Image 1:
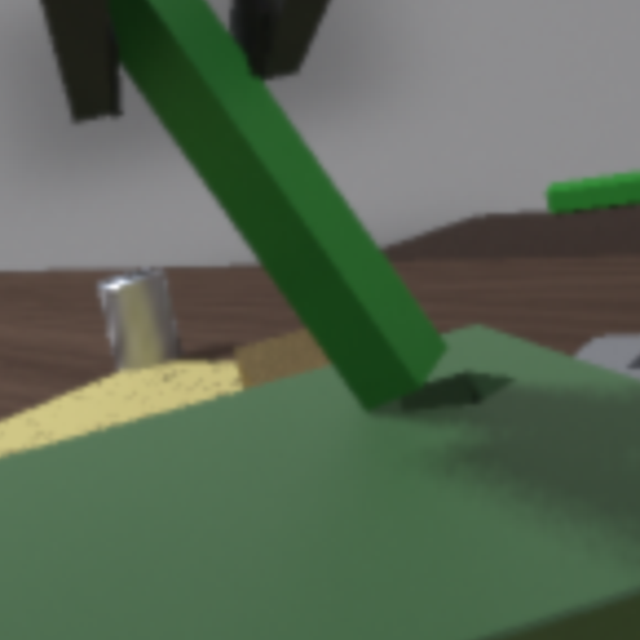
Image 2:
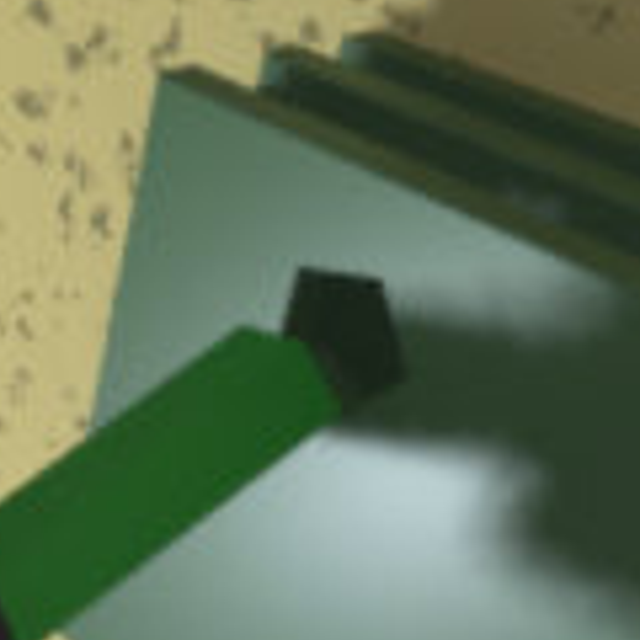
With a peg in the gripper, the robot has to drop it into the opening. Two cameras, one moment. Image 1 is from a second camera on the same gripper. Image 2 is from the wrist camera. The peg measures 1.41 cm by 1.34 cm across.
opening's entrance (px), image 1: (451, 390)
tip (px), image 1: (401, 376)
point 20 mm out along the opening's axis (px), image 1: (418, 243)
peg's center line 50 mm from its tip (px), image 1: (187, 71)
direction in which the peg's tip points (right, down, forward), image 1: [0.58, 0.81, 0.07]
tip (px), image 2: (286, 378)
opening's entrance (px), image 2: (338, 338)
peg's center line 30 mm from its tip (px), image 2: (69, 541)
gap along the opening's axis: 2.9 mm
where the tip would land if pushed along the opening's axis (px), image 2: (305, 372)
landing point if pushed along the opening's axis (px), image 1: (406, 397)
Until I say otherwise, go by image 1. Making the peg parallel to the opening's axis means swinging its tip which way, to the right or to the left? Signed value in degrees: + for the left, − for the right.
+21
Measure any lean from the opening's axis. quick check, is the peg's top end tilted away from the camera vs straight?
no
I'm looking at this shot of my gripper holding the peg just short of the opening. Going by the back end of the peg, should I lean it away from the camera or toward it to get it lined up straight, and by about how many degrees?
Away from the camera, 7°
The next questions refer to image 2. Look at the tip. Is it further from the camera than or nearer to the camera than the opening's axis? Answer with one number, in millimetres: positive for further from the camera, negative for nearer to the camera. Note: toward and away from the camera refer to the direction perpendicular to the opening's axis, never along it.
+5.7
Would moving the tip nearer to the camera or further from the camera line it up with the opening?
nearer
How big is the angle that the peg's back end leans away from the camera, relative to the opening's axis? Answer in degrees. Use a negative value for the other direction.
+16
